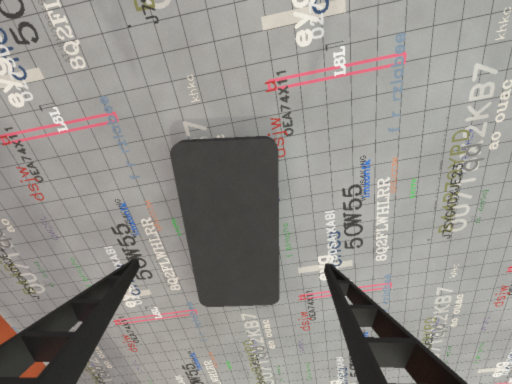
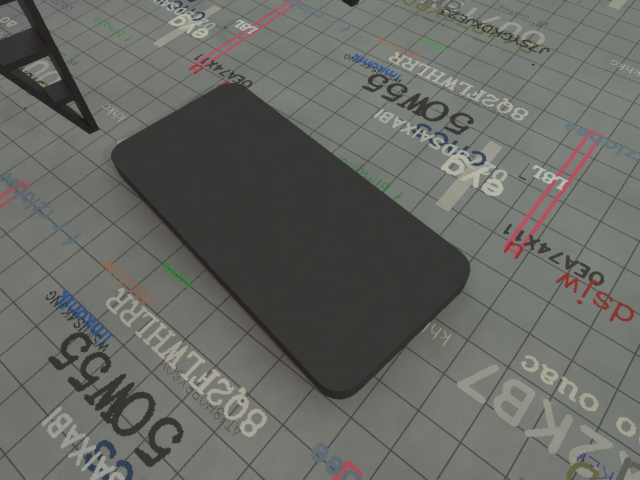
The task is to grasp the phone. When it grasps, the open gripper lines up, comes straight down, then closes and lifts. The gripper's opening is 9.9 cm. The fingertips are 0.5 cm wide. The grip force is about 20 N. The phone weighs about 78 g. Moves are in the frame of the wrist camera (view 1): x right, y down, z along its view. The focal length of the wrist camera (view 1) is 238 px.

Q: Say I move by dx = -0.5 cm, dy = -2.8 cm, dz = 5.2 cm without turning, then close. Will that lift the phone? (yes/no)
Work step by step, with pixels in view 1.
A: Open fingertips: (166, 204) and (297, 208)
Their height above the table: 0.5 cm
Way in: clear.
The fingers overlap it by 0.4 cm from their tips.
Width at the pads: 7.2 cm
Once gripped, the pads press on it head-on.
Weight: about 78 g
Center of mass: (233, 233), 2.5 cm horizontally from the middle of where it's gripped
The pads can hold that.
Answer: yes

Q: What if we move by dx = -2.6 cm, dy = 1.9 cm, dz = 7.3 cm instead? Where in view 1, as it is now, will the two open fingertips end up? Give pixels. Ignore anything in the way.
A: (150, 259) and (268, 262)

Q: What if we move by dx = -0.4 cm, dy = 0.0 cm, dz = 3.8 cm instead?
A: (161, 245) and (303, 249)

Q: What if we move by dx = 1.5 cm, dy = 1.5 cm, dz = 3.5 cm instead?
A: (186, 269) and (330, 272)
